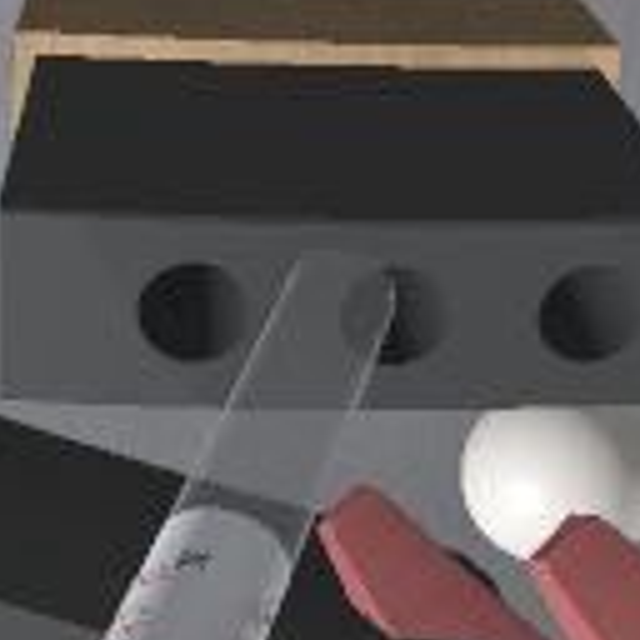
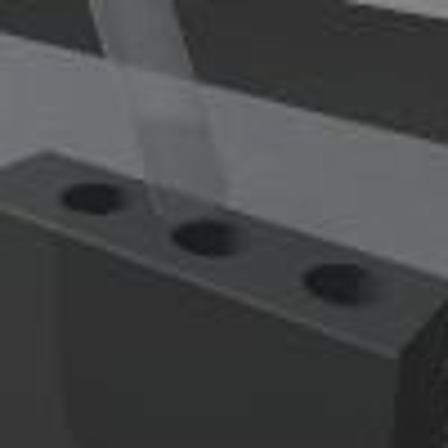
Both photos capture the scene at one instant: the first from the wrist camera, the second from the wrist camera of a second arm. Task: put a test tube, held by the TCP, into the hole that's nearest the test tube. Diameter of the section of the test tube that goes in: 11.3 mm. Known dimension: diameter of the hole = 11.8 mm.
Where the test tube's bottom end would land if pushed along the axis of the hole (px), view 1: (342,282)
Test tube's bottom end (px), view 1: (343,290)
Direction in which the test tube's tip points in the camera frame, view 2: [0.29, 0.95, 0.14]
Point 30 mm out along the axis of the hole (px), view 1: (435,461)
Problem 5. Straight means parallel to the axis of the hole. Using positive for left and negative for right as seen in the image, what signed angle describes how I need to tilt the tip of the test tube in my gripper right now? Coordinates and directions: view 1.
20°
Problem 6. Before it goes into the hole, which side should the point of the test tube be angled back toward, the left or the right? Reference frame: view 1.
It should be angled back toward the left.
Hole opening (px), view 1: (395,316)
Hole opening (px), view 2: (212,238)
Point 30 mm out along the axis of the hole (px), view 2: (224,34)
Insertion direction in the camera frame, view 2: [-0.05, 0.98, 0.20]
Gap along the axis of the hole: 2 mm
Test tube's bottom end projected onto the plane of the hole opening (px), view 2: (193,217)
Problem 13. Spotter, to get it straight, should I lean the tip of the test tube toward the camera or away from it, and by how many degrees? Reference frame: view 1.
Away from the camera, 4°
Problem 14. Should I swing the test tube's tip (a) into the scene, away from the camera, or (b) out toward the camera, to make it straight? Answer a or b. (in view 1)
a
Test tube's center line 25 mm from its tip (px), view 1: (280,433)
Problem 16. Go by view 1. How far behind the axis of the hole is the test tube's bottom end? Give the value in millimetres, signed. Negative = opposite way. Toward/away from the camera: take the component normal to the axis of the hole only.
-5
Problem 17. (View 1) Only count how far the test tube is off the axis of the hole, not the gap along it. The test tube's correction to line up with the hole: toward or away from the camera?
Away
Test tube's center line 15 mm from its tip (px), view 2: (164,112)
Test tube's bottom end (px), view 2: (194,206)
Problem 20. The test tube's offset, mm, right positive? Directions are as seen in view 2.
-3 mm
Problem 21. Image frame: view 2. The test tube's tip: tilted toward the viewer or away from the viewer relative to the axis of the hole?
Toward
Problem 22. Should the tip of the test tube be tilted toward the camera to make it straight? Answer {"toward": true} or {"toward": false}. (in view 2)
{"toward": false}
